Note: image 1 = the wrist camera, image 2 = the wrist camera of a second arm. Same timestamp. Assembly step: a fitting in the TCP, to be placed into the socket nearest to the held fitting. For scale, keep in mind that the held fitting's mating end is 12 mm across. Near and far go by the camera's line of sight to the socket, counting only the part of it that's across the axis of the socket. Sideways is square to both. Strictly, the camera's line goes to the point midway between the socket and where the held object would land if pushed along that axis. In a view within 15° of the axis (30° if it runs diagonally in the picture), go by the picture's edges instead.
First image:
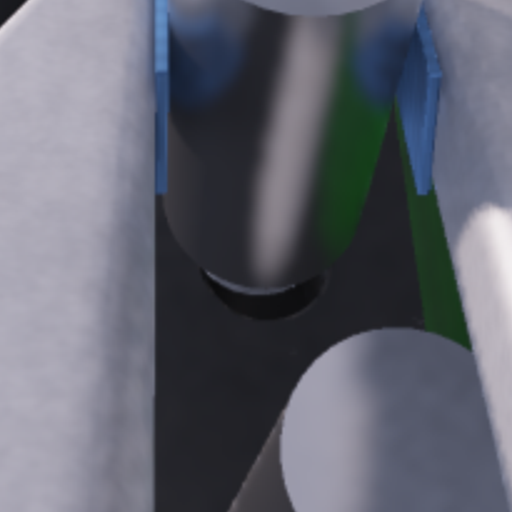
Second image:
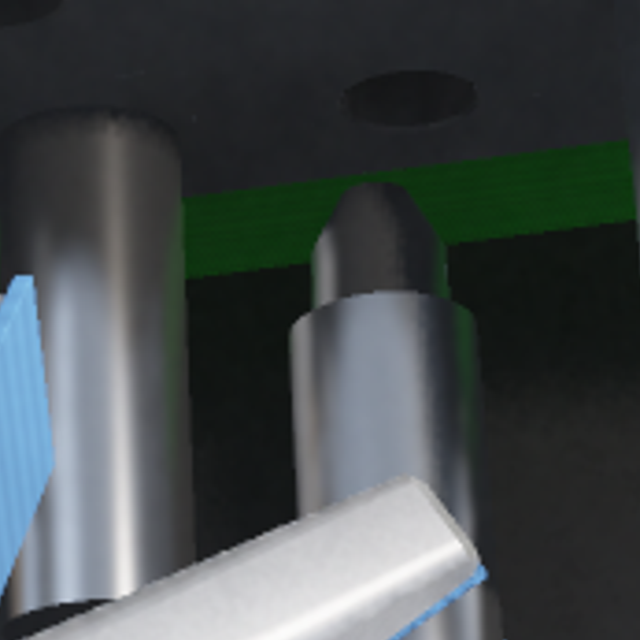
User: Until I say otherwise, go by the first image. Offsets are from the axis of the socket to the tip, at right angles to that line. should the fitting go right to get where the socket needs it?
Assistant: yes
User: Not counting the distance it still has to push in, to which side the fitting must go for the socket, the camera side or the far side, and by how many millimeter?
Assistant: To the far side, 4.3 mm.
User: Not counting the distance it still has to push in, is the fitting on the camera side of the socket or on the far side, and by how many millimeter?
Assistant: On the camera side, 4.3 mm.
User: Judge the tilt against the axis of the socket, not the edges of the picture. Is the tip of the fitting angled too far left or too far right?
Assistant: Too far right
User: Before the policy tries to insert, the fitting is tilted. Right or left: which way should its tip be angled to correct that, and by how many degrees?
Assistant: Left, 4 degrees
